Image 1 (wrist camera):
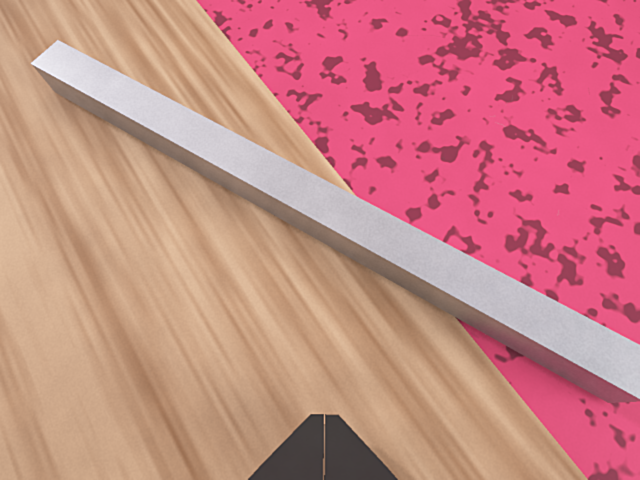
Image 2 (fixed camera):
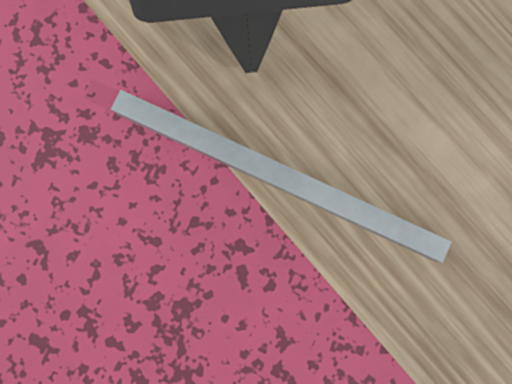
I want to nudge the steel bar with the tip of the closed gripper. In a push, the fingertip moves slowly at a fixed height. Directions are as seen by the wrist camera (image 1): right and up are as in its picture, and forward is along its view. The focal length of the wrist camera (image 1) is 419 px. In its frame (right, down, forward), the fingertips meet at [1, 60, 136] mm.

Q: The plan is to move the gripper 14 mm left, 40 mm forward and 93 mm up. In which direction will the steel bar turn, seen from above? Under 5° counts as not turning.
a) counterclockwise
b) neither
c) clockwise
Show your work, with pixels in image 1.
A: The push goes from [324, 425] to [289, 161].
In image 1, it goes mostly up.
The center of mass is at [295, 197].
The push's line passes through the center of mass.
Pushing up, through the center of mass, slides it with almost no turn.
Answer: b
